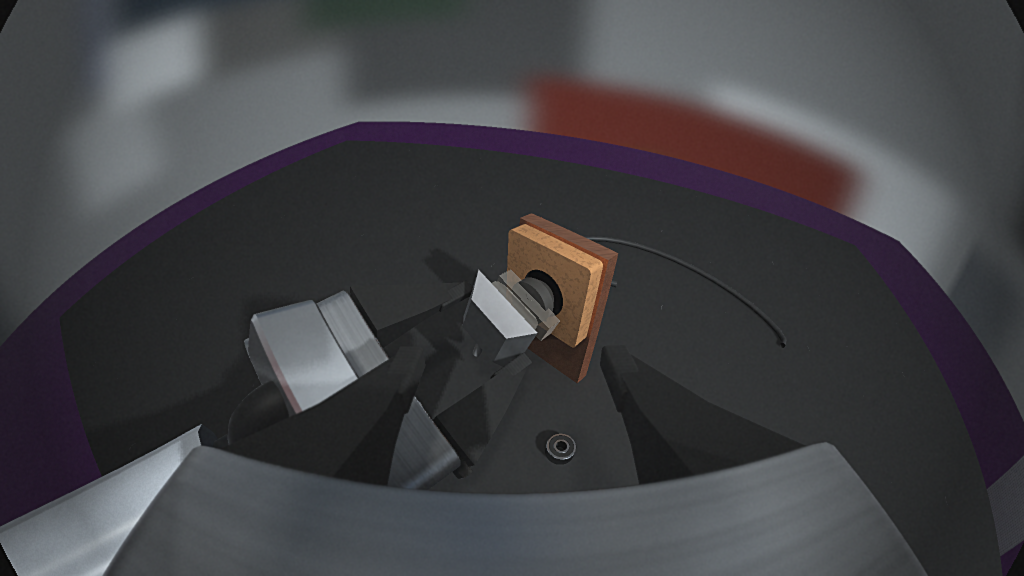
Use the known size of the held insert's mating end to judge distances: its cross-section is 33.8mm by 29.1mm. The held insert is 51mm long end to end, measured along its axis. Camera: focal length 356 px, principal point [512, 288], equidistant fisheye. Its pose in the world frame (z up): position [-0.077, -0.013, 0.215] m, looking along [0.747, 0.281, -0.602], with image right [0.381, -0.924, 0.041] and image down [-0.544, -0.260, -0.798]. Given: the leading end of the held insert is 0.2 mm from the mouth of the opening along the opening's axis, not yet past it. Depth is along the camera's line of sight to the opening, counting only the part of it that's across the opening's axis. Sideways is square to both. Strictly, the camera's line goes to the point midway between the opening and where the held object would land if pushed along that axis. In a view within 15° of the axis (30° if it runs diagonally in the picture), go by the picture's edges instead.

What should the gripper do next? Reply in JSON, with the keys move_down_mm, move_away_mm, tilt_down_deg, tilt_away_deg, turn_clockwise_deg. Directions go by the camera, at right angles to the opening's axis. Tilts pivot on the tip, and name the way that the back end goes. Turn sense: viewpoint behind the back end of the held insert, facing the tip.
{"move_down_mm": -0.2, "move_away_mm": -0.9, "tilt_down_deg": 0, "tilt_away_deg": 0, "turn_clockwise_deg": -20}
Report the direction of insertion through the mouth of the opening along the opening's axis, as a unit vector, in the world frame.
[0.93, -0.38, 0.00]
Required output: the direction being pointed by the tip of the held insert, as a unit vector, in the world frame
[0.93, -0.38, 0.00]
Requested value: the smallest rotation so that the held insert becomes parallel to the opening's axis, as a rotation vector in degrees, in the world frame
[0, 0, 0]
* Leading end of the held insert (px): [542, 294]
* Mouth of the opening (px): [542, 293]
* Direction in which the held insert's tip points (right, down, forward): [0.70, -0.41, 0.59]
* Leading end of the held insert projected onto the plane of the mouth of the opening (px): [542, 294]
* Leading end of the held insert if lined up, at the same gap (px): [542, 293]
